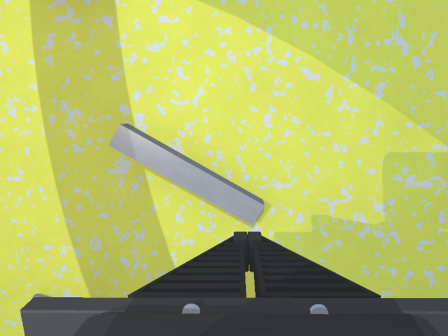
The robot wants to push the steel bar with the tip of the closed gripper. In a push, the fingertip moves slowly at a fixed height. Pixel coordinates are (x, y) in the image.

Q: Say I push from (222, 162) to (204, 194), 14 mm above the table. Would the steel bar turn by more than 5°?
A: Yes.
